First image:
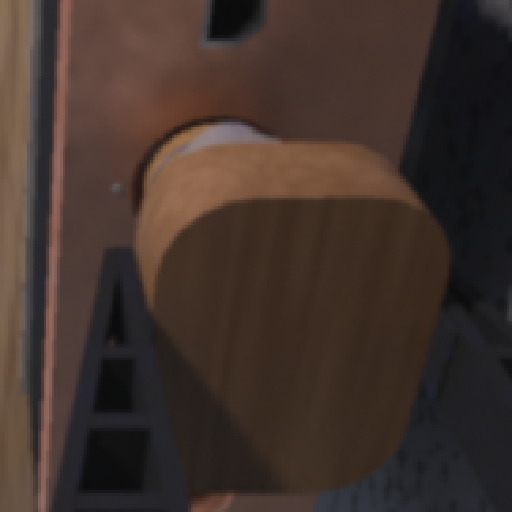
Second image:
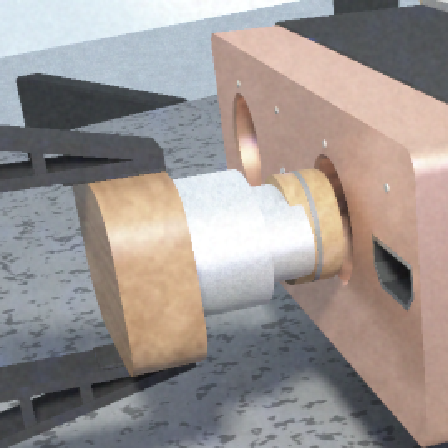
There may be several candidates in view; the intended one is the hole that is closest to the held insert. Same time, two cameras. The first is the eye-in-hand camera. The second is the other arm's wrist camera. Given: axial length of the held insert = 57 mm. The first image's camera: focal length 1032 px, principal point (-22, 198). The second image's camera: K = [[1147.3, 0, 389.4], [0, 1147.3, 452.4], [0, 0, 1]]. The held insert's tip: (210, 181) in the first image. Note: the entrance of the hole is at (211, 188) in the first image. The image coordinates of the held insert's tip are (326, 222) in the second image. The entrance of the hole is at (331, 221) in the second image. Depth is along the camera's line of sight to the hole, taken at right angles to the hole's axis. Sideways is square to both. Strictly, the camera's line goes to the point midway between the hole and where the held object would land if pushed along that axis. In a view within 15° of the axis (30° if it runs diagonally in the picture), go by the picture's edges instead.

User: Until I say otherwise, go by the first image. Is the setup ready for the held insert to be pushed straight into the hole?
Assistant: No. Move the held insert 3.1 mm further from the camera. Then guide it straight in.
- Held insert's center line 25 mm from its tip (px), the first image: (239, 248)
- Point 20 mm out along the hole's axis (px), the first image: (231, 242)
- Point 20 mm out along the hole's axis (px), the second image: (255, 233)
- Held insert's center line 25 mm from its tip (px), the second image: (229, 240)
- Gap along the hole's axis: 2.3 mm
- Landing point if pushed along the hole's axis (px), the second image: (335, 220)
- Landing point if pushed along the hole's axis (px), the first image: (208, 175)
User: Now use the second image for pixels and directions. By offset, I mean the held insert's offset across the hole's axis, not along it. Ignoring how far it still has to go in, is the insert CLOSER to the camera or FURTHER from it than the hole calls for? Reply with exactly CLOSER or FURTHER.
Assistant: CLOSER
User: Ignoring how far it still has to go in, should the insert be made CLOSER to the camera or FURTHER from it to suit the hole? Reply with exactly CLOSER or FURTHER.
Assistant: FURTHER
